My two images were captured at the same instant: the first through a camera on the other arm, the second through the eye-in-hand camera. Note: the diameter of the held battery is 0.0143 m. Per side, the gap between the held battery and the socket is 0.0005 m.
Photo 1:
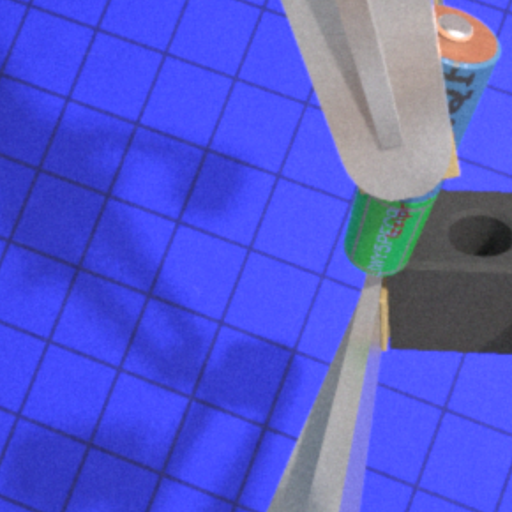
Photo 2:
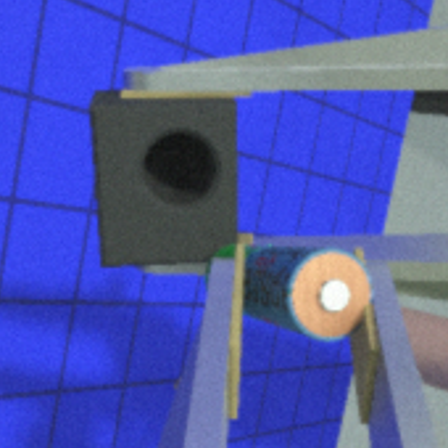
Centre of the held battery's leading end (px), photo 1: (376, 248)
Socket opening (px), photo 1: (481, 231)
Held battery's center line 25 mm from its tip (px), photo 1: (406, 164)
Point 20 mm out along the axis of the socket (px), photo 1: (490, 154)
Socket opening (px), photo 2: (179, 170)
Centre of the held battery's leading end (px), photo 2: (235, 277)
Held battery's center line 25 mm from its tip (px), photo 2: (275, 284)
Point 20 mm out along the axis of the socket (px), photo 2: (185, 193)
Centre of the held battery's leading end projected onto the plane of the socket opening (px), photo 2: (234, 272)
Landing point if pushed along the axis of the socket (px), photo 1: (376, 259)
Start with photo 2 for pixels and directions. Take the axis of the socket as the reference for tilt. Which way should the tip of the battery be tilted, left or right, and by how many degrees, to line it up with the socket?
Right, 15 degrees
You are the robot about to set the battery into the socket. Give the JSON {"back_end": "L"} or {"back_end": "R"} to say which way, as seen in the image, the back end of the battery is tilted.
{"back_end": "R"}
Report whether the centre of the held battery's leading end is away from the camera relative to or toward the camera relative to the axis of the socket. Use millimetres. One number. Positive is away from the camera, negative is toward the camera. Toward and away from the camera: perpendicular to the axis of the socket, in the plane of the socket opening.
25.0
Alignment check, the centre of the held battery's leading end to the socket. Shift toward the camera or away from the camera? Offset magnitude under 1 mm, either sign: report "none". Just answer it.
Toward
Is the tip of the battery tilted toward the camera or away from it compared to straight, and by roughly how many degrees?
Away from the camera, 12°
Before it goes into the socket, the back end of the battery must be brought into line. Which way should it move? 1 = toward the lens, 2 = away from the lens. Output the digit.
2
